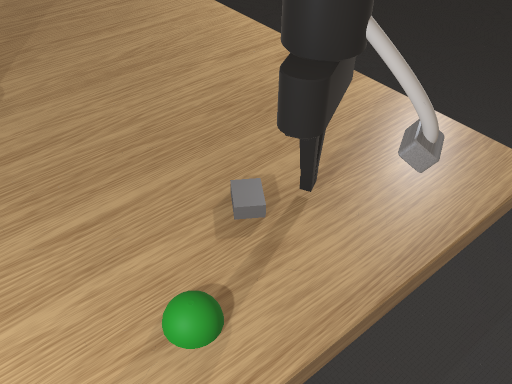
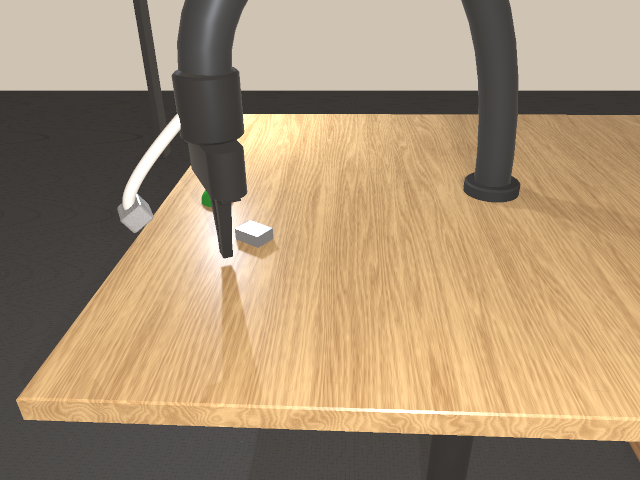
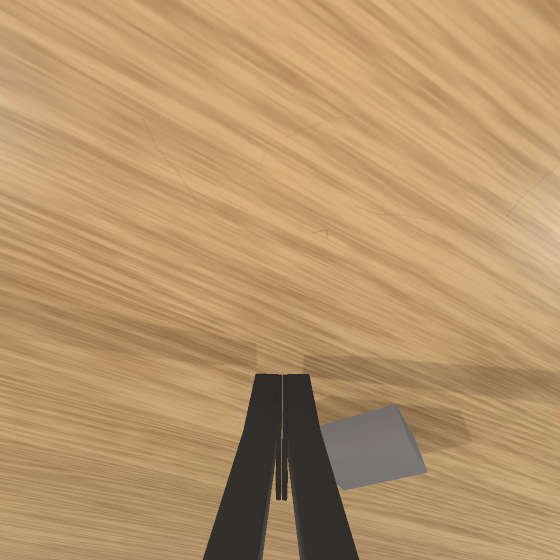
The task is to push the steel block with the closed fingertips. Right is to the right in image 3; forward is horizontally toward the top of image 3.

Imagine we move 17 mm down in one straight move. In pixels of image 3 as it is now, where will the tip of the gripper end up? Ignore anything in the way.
[282, 351]

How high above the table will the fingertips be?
-6 mm

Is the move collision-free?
No

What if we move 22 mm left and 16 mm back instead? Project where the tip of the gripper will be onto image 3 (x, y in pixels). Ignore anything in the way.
[228, 408]

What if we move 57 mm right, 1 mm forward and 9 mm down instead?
[420, 365]

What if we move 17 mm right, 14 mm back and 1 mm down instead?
[323, 404]

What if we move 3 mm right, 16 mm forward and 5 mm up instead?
[290, 368]
